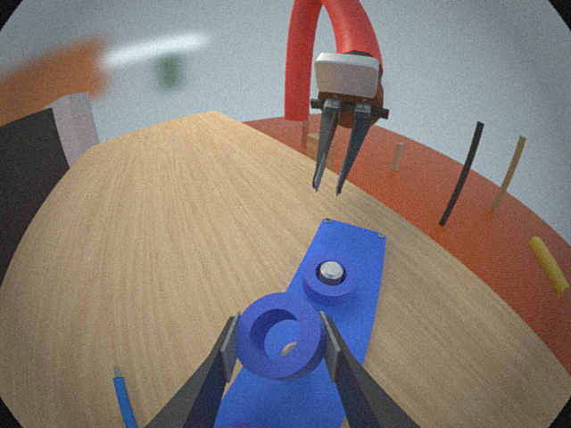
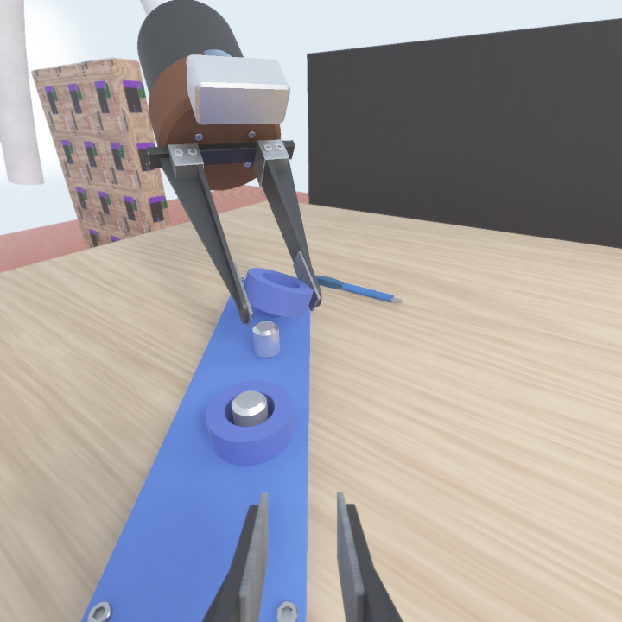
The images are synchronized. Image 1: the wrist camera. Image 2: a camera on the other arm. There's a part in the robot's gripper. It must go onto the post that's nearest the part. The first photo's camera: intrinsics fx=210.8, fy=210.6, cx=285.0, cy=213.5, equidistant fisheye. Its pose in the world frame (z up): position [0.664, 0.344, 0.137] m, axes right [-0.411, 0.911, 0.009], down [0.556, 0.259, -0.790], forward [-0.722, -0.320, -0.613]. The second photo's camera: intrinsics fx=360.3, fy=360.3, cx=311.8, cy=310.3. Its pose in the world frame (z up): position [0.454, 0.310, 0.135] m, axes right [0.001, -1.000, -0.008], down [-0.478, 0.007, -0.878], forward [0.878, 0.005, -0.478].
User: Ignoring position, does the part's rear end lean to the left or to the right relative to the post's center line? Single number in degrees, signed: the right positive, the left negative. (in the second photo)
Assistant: 20.4
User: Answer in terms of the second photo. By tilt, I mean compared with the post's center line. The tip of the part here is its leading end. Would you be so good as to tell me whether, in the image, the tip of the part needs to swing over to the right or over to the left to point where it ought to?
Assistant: It needs to swing 20.4° over to the right.
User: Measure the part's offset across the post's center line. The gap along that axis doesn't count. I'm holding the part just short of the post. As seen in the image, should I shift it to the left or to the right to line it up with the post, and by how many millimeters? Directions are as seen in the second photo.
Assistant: To the left, 5.8 mm
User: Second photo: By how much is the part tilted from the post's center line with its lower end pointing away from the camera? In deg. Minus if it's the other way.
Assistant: -8.3
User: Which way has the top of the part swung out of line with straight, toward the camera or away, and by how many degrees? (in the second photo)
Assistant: Away from the camera, 8.3°
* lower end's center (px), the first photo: (286, 341)
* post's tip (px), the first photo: (296, 354)
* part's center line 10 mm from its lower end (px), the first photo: (277, 335)
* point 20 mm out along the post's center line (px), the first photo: (298, 343)
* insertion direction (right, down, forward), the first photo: [-0.01, 0.79, 0.61]
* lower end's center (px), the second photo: (273, 303)
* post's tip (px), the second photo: (265, 325)
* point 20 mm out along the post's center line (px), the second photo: (262, 295)
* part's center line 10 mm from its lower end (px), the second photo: (279, 287)
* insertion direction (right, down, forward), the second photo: [0.01, 0.88, 0.48]
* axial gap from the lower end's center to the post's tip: 1.49 cm
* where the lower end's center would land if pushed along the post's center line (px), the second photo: (275, 326)
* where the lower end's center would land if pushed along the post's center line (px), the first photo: (286, 349)
